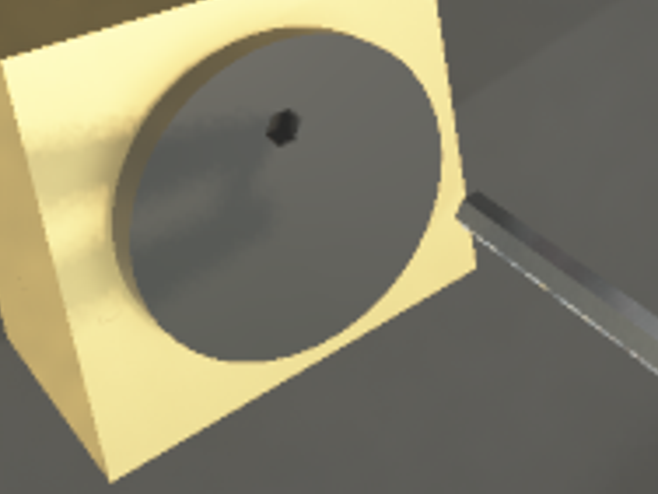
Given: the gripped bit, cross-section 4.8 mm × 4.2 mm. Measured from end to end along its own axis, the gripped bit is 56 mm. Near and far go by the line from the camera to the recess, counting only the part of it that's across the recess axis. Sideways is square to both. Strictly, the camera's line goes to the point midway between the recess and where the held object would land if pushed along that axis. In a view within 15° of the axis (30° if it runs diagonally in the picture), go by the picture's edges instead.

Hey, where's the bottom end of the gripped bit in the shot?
(469, 208)
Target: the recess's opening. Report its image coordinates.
(285, 127)
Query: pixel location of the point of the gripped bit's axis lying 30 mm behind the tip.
(646, 337)
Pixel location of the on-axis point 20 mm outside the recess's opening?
(353, 163)
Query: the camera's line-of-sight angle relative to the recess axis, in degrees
31.2°
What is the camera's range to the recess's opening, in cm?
16.6 cm
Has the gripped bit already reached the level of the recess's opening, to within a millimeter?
No
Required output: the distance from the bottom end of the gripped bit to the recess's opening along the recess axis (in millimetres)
43 mm
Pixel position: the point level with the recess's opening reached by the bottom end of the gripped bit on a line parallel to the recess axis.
(301, 122)
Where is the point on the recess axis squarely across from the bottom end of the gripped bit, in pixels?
(451, 215)
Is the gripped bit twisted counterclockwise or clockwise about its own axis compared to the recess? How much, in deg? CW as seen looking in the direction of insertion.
Unclear from this view: probably between 24.0° clockwise and 6.0° counterclockwise. A closer look or another angle would help.
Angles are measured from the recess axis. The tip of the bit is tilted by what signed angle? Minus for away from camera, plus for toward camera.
+7.9°
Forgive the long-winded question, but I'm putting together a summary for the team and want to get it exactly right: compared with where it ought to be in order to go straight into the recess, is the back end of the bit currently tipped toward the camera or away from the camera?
Away
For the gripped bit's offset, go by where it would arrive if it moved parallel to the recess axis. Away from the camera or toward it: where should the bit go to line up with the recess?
Toward it
